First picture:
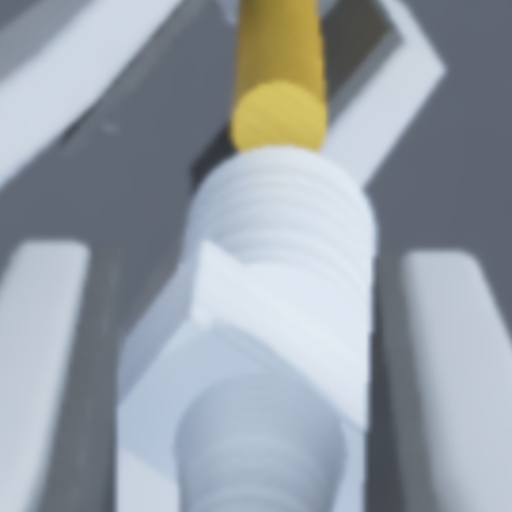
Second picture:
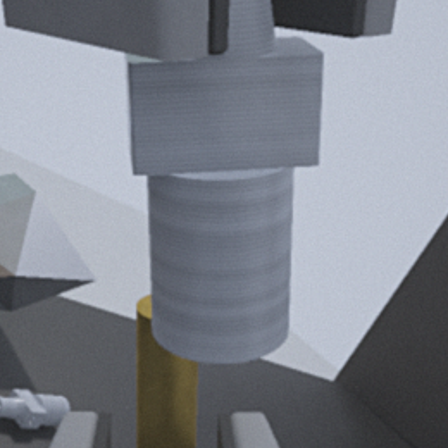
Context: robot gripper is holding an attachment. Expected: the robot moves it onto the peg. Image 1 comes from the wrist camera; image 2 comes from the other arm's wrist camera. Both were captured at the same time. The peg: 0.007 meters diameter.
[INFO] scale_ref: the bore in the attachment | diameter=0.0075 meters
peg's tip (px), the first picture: [279, 127]
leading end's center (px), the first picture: [280, 233]
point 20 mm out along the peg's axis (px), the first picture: [282, 255]
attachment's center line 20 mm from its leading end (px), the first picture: [267, 378]
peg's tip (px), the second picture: [167, 305]
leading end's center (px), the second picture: [220, 329]
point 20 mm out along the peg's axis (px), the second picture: [170, 126]
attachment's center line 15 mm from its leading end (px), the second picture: [219, 189]
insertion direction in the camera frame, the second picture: [-0.01, 0.94, 0.33]
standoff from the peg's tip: 0.5 mm
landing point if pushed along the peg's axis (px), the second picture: [220, 333]
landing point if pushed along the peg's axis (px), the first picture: [280, 230]
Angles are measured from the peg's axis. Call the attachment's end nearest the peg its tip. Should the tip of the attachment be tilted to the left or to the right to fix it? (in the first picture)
The tip should be tilted to the left.
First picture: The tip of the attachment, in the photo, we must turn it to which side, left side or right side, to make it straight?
left
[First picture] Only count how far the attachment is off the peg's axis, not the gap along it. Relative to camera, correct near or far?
Near
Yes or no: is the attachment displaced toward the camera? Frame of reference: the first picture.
No
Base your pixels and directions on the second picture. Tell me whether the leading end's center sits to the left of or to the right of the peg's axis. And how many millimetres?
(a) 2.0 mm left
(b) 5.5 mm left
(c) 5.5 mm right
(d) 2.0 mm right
c
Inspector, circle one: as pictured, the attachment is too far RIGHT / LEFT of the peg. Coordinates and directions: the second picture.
Right
